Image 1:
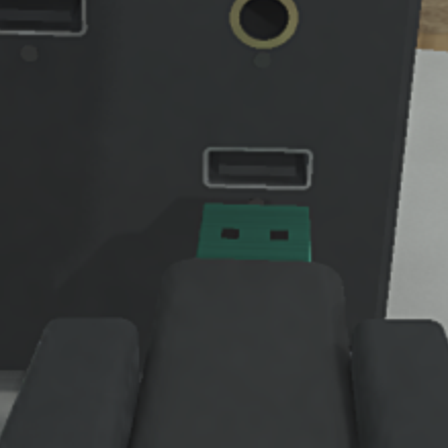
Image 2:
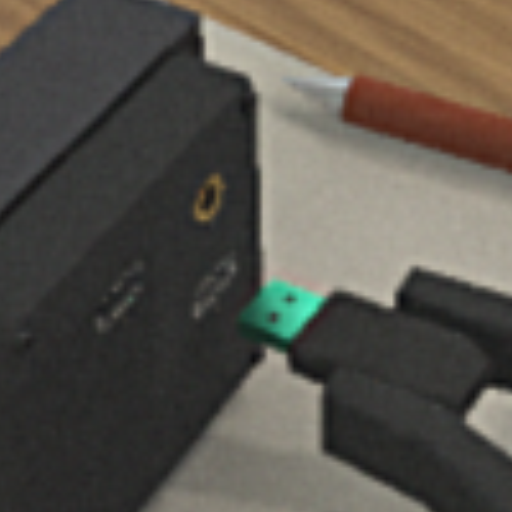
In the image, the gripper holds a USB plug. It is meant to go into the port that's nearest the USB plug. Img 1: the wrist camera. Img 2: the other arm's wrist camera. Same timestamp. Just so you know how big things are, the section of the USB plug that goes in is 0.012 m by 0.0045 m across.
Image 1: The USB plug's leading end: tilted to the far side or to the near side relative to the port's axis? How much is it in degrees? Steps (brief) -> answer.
If it were straight, the USB plug would be seen about 38° from end-on
It's seen about 35° from end-on
Its rear end leans 38 - 35 = 3° to the near side, so its leading end points to the far side
Answer: Far side, 3°
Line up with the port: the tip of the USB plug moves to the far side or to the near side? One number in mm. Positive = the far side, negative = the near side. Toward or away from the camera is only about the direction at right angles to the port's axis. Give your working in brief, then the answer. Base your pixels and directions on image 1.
Image 1: leading end at (256, 220), port at (257, 168)
Image 2: leading end at (255, 306), port at (214, 284)
Let g be the gap along the axis, d the offset away from image 1's camera, and s the offset to the right in image 1
s ≈ -0.3 mm
In image 1 it looks 5.8 mm out along the axis: 0.57 g + 0.82 d = 5.8
In image 2 it looks 8.2 mm out along the axis: 0.92 g + 0.32 d + 0.25 s = 8.2
Solving: g = 8.6 mm, d = 1.1 mm
Answer: -1.1
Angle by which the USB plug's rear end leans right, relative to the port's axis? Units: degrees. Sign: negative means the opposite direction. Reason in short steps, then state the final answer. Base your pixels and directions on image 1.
Leading end at (256, 220)
20 mm back along its center line: (249, 350)
If it were straight, that would be at (257, 359)
The difference has a component of 7.9 px left
At about 10.79 px/mm, that's 7.9 / 10.79 = 0.7 mm
Its rear end leans asin(0.7 / 20) = 2° that way, so its leading end points right
Answer: -2
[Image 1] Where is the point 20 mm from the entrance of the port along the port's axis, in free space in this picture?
(259, 283)
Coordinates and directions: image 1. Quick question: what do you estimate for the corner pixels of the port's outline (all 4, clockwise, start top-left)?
(207, 149), (309, 152), (306, 186), (207, 183)
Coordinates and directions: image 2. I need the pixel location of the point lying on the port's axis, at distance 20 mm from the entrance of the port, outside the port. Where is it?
(311, 323)
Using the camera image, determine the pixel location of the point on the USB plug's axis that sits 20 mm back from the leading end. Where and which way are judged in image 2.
(352, 345)
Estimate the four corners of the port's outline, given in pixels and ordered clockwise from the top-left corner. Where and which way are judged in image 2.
(232, 253), (233, 273), (196, 316), (195, 296)
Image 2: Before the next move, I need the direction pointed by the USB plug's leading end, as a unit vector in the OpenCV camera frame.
[-0.84, -0.33, 0.44]
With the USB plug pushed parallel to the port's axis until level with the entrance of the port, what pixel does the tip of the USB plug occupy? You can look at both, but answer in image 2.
(214, 289)
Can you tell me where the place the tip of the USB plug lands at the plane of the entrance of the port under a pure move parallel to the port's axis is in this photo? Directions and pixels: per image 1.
(255, 175)
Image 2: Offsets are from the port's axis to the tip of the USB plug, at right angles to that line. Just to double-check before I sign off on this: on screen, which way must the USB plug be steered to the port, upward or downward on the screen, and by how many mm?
Upward, 0.9 mm
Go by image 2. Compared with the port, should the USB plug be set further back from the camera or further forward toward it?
Further forward
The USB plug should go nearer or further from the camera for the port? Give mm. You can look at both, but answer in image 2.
Nearer, 0.7 mm.
